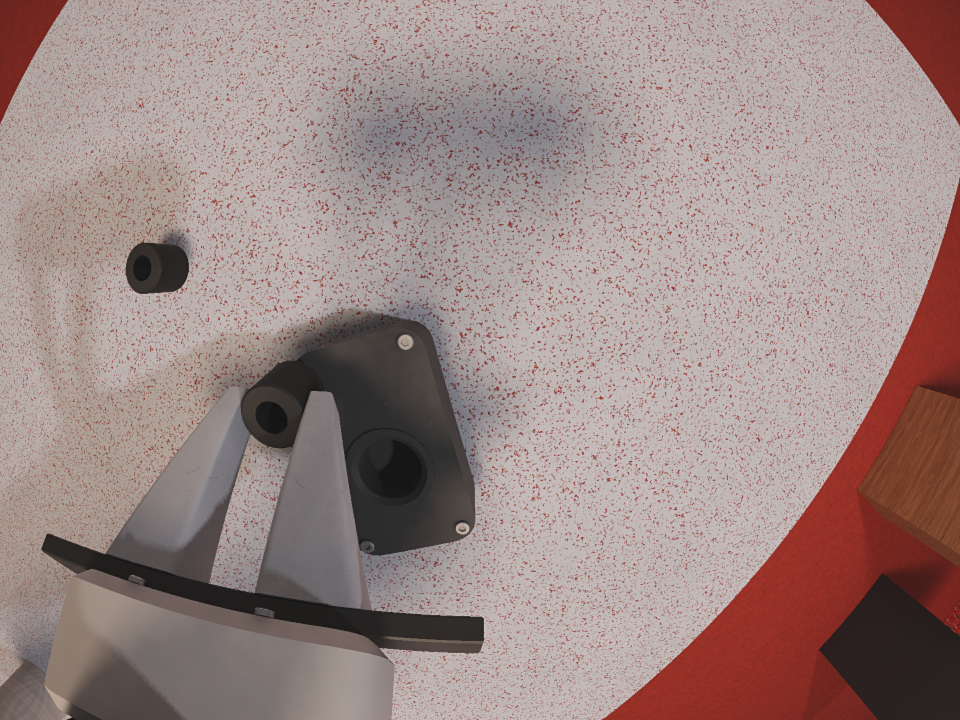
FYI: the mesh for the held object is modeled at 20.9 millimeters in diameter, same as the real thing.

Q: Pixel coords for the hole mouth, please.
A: (389, 472)
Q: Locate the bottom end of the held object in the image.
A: (295, 390)
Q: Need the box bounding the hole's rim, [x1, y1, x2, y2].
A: [357, 441, 421, 500]
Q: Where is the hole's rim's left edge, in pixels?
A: (357, 471)
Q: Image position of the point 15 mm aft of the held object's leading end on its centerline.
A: (278, 409)
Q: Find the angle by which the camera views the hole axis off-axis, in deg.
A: 26
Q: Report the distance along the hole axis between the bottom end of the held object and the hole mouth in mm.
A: 4.8 mm
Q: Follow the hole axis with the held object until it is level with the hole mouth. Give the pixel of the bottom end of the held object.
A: (300, 387)
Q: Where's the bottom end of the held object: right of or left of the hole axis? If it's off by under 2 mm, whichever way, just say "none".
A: Left
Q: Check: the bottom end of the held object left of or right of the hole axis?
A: Left
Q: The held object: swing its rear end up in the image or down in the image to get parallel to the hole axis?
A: Up
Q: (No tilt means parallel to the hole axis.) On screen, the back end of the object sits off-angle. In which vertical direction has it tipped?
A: Down
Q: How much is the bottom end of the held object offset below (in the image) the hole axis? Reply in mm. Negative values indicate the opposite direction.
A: -29.6
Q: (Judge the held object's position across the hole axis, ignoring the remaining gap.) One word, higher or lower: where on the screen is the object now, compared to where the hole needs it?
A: higher
